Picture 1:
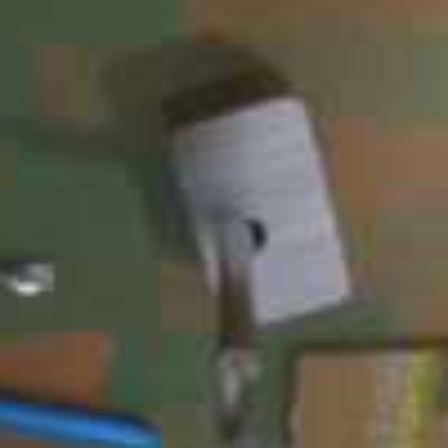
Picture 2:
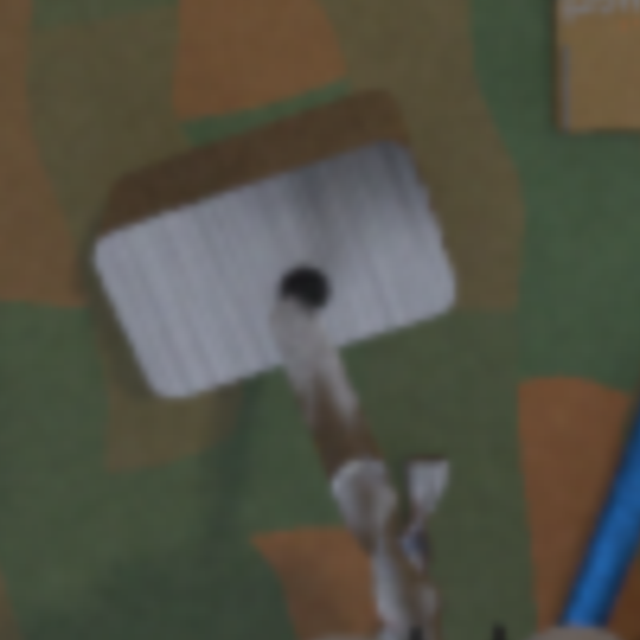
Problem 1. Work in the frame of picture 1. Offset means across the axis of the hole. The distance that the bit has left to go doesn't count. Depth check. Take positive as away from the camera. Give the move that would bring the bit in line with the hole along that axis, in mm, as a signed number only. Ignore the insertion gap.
+2.6
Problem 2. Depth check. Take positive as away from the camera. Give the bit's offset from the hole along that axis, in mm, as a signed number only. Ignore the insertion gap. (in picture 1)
-2.6
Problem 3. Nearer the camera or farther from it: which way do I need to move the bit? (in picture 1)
Farther from it.
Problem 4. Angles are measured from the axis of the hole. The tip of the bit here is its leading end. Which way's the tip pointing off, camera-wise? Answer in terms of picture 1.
Toward the camera.
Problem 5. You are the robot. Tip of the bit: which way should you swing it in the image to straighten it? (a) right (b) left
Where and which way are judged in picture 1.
b
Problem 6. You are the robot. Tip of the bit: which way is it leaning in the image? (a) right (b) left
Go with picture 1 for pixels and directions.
a
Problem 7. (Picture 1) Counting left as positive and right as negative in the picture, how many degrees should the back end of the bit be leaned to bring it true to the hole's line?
-8°
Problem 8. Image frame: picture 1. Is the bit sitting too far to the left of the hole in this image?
Yes
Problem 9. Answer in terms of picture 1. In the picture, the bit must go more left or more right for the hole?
More right
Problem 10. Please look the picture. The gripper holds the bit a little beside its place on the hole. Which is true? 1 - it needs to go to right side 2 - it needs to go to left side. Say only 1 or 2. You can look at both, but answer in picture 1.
1
